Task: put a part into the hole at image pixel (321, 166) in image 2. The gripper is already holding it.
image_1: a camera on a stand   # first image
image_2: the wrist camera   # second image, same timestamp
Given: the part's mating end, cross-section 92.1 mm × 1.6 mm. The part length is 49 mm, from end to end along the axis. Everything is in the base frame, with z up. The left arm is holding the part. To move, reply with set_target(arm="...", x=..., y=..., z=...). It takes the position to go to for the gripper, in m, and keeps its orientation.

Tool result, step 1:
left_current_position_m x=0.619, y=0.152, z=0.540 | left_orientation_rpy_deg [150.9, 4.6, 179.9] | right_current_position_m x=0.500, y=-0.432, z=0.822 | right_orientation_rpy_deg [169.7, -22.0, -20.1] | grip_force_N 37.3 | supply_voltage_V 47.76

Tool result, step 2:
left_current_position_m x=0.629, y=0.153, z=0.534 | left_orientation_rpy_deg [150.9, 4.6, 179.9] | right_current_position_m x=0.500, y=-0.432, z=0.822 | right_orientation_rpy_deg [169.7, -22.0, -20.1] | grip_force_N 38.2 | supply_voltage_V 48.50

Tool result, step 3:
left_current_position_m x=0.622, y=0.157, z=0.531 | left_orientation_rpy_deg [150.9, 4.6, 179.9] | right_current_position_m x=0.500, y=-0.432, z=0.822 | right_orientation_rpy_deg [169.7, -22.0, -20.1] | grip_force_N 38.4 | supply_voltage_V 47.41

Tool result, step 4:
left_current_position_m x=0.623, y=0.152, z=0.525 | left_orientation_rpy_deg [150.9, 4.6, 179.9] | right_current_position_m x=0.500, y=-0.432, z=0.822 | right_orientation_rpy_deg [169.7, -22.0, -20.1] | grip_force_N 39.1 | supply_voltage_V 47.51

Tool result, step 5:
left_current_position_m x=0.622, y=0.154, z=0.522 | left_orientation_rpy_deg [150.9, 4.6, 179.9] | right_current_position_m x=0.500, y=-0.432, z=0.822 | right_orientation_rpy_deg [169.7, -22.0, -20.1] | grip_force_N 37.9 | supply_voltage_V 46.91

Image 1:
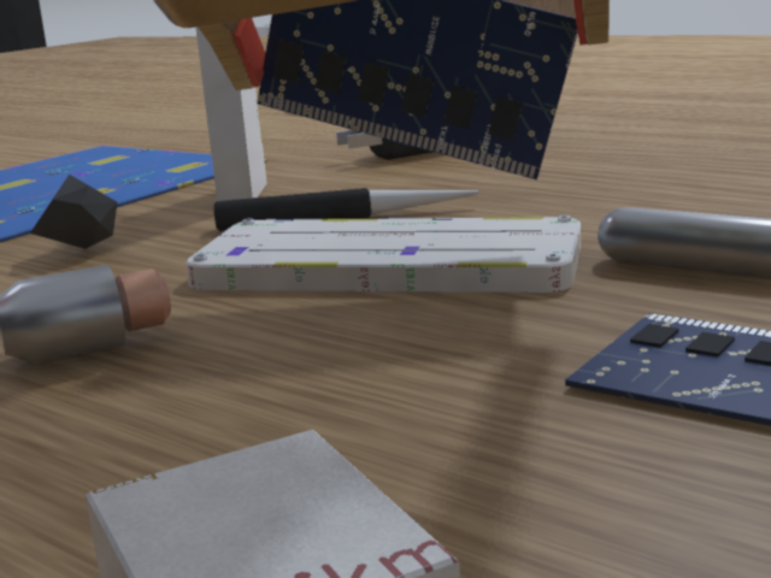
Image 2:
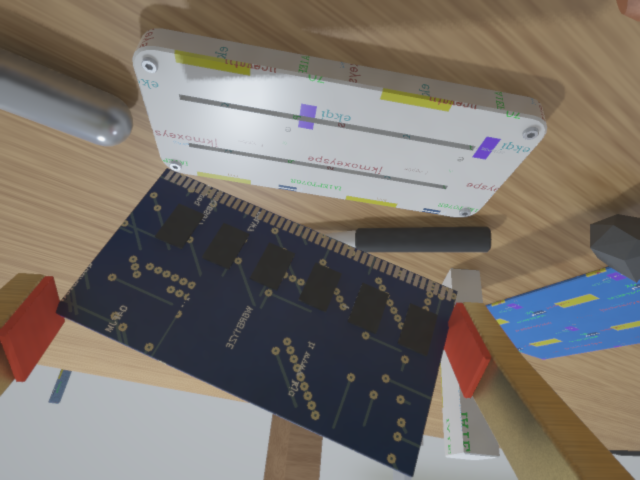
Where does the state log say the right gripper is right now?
x=0.500, y=-0.432, z=0.822
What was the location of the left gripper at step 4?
x=0.623, y=0.152, z=0.525
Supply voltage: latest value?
46.91 V
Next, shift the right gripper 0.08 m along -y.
set_target(arm="right", x=0.500, y=-0.512, z=0.822)
